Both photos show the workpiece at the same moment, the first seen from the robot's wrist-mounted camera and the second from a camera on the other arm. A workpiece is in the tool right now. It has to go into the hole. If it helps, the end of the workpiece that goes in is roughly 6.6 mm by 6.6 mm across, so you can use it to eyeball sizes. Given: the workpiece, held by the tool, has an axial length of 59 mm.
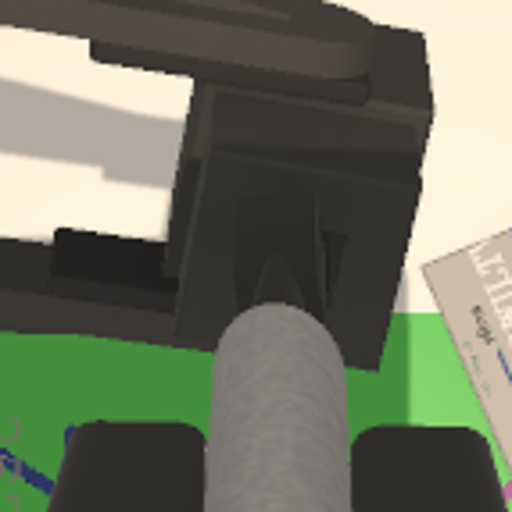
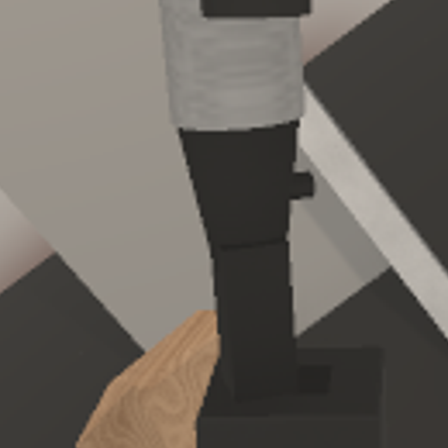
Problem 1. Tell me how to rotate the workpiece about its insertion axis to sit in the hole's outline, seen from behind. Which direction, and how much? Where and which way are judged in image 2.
Clockwise, 19 degrees

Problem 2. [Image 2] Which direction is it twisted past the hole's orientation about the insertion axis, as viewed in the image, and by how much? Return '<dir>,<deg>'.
counterclockwise,19

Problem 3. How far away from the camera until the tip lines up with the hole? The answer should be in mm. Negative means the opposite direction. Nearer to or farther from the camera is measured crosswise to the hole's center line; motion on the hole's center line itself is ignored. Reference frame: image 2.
1.5

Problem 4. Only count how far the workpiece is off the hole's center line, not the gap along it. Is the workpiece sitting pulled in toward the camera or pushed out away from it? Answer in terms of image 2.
Pulled in toward the camera, 1.5 mm.

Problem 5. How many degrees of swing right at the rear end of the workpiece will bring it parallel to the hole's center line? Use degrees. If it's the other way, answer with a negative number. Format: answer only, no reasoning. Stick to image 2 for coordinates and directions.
1
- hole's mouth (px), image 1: [296, 265]
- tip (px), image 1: [281, 227]
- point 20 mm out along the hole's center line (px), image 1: [295, 376]
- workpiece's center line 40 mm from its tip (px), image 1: [278, 460]
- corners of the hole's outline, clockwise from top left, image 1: [262, 219], [347, 234], [329, 310], [245, 295]
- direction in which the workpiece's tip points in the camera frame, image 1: [0.00, -0.40, 0.92]
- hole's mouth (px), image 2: [295, 380]
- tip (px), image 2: [260, 386]
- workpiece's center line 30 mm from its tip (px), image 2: [237, 97]
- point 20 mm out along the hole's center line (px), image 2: [284, 194]
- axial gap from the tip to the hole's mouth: 0.2 mm
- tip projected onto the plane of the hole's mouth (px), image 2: [260, 388]
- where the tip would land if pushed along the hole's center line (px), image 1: [281, 226]
